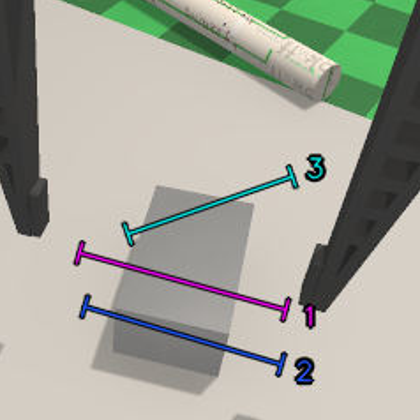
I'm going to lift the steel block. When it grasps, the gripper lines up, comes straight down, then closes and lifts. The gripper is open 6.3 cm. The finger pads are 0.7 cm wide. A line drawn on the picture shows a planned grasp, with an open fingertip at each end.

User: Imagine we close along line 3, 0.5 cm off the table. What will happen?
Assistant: A finger catches its edge, and pushes it aside.
